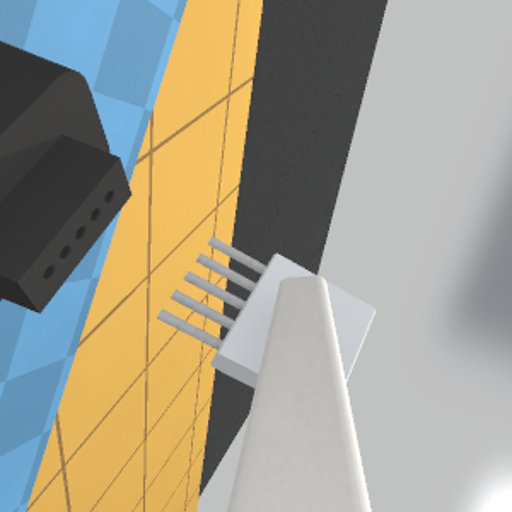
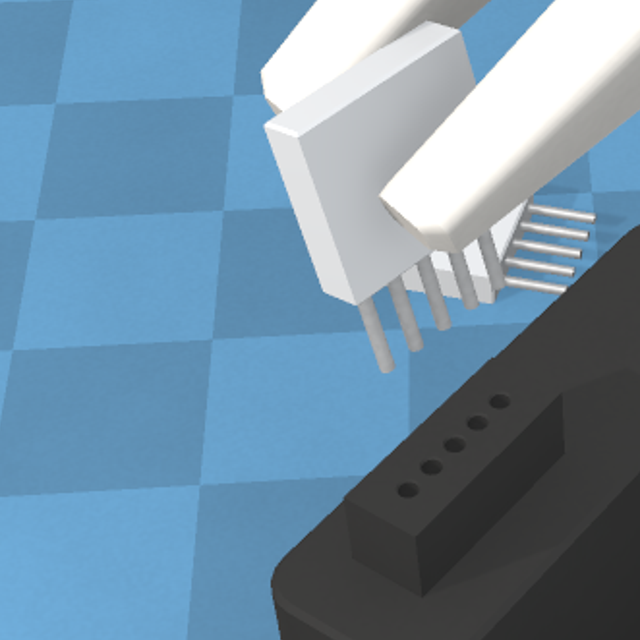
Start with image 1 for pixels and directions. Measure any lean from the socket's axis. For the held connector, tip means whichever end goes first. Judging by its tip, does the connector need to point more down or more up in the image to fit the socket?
down
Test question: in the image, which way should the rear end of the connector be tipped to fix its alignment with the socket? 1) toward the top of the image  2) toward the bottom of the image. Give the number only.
1
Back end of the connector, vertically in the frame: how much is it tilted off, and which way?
6.5°, down
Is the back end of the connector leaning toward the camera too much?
No
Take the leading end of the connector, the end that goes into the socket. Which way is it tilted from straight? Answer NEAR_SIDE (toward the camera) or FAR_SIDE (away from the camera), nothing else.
NEAR_SIDE
